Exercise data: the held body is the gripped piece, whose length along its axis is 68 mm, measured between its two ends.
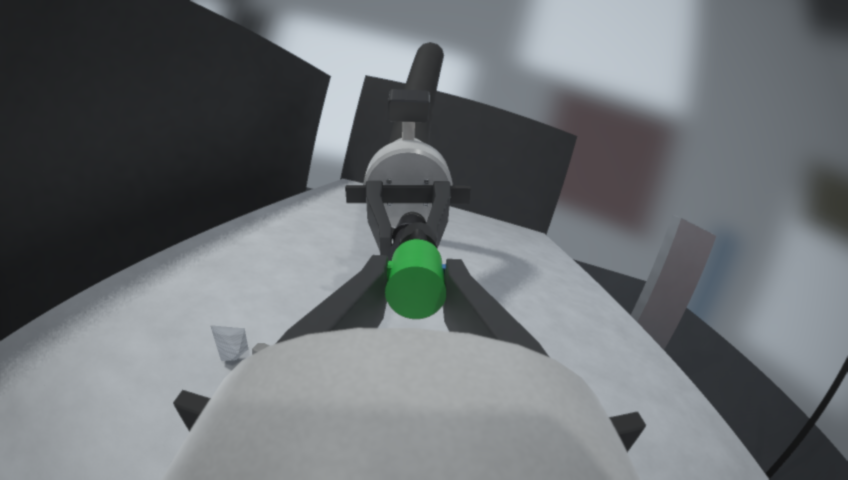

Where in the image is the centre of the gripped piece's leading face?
[418, 239]

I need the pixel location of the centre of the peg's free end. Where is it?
[400, 254]

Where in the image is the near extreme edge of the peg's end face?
[404, 243]

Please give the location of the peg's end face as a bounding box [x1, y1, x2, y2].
[388, 242, 413, 265]

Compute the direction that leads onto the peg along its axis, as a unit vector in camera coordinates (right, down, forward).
[0.09, -0.34, 0.94]

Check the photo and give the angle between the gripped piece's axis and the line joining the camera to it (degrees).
20 degrees

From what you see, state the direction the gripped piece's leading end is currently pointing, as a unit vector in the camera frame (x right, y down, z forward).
[0.00, -0.34, 0.94]

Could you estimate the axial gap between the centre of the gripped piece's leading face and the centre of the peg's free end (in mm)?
11.1 mm

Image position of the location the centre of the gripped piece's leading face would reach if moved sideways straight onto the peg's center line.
[398, 261]

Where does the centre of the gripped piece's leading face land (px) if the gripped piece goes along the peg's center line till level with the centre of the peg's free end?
[420, 233]

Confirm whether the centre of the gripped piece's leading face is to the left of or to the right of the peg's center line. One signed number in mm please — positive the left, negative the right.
-7.1

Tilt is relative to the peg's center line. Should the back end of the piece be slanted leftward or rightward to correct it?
It should be slanted leftward.

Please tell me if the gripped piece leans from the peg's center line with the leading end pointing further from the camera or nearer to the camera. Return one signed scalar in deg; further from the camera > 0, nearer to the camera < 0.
2

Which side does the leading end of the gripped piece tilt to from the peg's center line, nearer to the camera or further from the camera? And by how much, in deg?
further, 2 degrees

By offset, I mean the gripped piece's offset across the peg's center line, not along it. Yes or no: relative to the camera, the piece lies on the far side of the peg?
No

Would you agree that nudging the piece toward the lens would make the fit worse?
Yes
